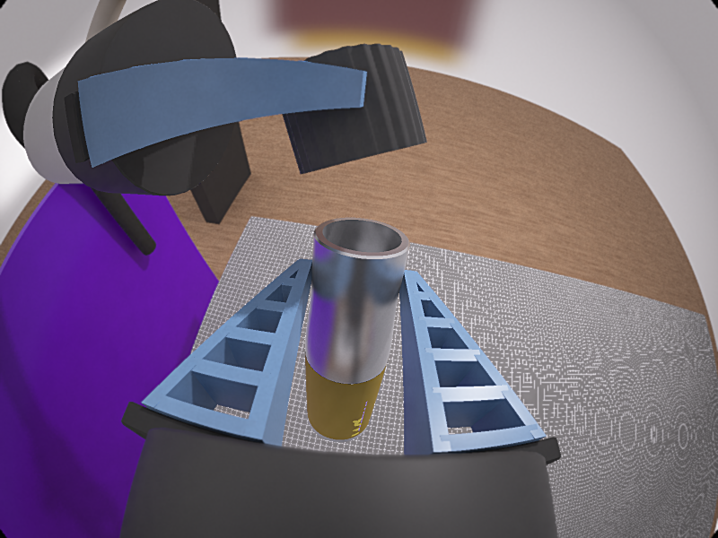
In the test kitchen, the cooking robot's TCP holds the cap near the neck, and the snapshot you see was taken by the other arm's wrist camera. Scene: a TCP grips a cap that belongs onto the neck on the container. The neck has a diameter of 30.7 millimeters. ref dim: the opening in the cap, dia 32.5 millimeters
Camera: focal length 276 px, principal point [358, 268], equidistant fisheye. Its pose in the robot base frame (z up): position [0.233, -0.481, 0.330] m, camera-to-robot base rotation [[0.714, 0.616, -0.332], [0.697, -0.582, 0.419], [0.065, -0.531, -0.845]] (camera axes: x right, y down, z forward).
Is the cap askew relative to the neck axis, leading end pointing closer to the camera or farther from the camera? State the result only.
closer
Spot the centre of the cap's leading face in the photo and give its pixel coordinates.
[363, 155]
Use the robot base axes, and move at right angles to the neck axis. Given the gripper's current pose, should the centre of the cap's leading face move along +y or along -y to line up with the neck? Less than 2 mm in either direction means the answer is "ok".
ok
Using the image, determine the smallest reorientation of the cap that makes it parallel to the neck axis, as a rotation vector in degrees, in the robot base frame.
[-9, 18, -10]
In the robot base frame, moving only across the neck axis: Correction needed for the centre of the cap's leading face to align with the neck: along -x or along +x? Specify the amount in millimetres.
+x, 2.3 mm
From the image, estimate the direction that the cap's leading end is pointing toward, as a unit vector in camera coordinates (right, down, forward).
[0.26, 0.88, 0.41]
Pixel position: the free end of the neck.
[362, 233]
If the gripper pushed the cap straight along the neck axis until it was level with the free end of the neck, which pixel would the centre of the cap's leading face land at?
[353, 232]
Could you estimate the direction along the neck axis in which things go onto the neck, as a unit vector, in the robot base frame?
[0.28, -0.37, -0.89]
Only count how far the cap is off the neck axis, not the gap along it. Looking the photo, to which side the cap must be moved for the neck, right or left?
Right
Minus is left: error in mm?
-2.8 mm
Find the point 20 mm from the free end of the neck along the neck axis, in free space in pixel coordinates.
[370, 171]
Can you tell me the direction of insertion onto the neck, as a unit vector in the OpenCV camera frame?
[-0.12, 0.86, 0.50]
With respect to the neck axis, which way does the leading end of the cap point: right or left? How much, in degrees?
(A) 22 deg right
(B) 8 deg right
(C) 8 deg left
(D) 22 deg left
A
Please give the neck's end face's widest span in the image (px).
93 px
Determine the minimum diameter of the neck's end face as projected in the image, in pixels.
37 px
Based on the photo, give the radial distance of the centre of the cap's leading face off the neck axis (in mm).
2.8 mm
